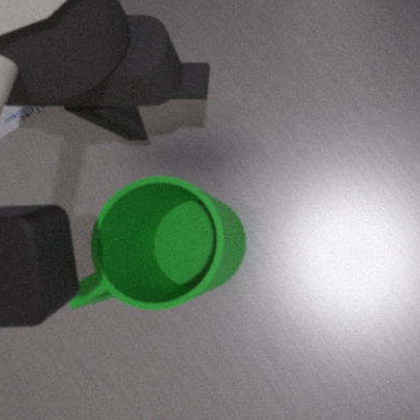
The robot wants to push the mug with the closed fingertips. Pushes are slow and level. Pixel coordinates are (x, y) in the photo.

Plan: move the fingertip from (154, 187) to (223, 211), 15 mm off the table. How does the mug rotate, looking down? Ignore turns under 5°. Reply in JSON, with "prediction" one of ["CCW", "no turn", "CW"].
{"prediction": "CW"}
